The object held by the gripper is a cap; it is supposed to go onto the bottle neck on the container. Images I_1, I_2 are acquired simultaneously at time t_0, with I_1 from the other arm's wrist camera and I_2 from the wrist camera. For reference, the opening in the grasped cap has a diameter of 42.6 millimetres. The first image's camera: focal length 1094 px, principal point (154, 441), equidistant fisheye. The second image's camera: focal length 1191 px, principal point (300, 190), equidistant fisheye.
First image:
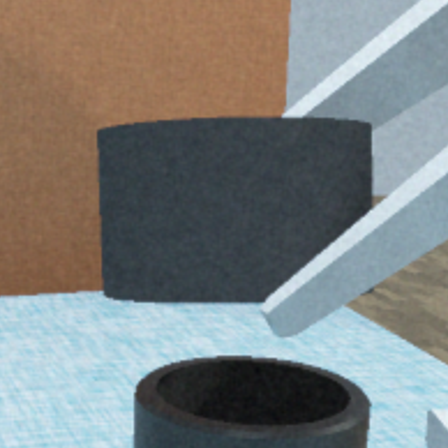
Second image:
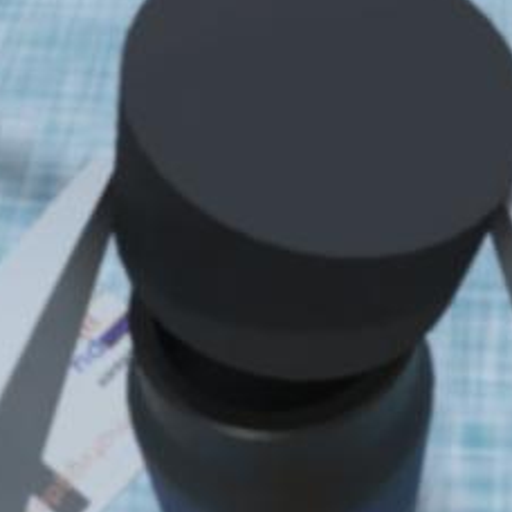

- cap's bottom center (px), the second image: (291, 219)
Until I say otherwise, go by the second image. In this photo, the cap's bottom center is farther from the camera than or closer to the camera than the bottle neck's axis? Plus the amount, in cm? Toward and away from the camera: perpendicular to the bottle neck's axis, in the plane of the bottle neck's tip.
farther, 0.21 cm
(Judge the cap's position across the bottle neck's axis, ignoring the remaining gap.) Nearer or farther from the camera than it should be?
farther
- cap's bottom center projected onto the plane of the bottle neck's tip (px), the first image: (233, 386)
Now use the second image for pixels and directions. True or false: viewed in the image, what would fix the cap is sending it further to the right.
False
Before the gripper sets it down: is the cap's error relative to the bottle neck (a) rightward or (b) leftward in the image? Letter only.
a
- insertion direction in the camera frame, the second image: [0.02, 0.59, 0.81]
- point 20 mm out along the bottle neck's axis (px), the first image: (260, 277)
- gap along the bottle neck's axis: 1.70 cm
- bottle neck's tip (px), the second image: (273, 302)
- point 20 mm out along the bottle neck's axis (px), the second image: (266, 221)
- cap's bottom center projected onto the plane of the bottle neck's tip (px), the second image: (295, 288)
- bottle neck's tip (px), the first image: (253, 390)
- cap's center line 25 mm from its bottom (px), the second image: (326, 95)
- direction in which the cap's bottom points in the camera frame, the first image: [0.03, 0.98, 0.21]
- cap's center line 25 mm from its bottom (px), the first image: (235, 144)
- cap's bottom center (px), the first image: (238, 291)
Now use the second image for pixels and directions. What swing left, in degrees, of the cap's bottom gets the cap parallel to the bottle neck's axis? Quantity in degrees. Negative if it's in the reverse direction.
-10
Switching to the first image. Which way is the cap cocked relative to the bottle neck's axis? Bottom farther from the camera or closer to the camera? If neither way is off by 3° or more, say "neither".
closer
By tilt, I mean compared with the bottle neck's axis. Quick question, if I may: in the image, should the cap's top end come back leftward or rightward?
It should come back 4° rightward.
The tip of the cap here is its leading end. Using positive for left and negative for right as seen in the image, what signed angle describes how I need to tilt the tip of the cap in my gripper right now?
4°
